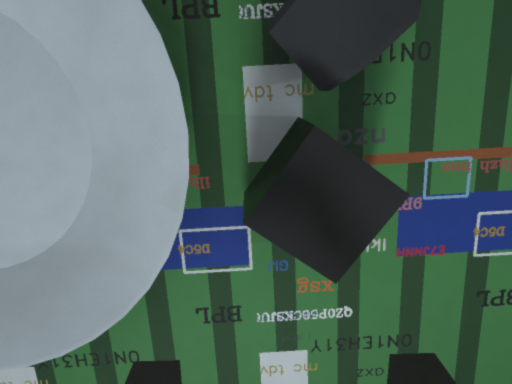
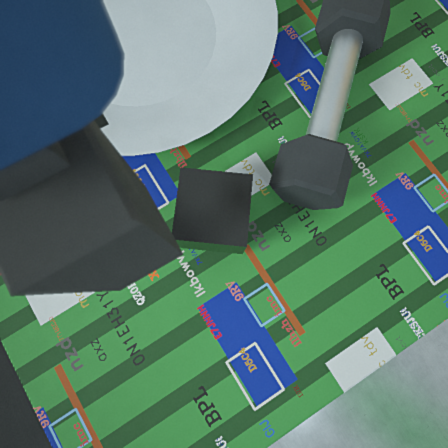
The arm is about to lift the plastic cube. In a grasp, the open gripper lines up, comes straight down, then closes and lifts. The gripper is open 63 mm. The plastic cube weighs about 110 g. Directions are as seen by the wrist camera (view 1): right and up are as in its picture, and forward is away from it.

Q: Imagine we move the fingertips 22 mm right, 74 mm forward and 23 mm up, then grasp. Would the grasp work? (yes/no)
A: no

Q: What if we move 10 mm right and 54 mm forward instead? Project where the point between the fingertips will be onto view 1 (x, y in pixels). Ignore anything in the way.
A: (296, 311)

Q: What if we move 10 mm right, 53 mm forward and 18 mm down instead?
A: (298, 352)
